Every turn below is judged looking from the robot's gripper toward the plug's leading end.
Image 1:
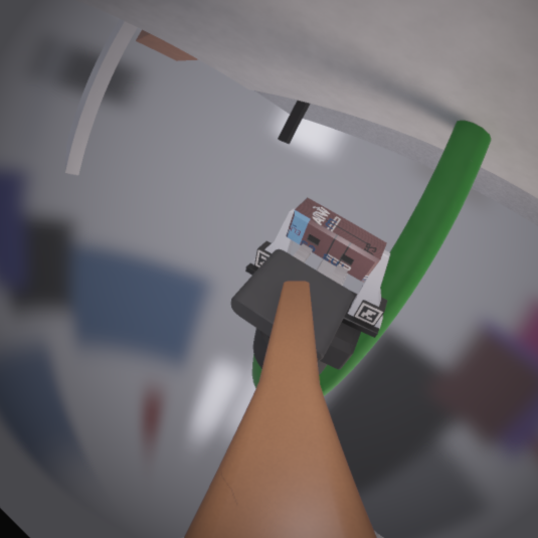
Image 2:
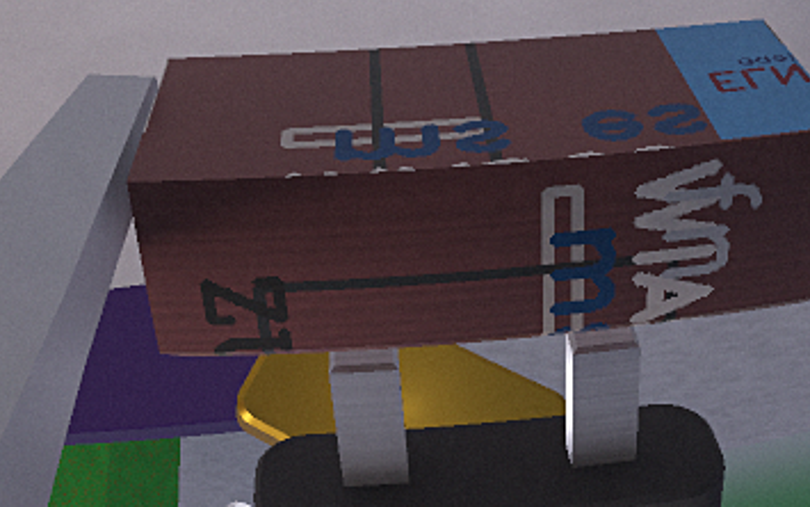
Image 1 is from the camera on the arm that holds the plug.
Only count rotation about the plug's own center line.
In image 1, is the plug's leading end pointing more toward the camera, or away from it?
away
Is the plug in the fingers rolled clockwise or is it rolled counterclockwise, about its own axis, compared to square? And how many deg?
clockwise, 18.2°
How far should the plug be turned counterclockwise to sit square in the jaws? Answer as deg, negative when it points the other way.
18.2
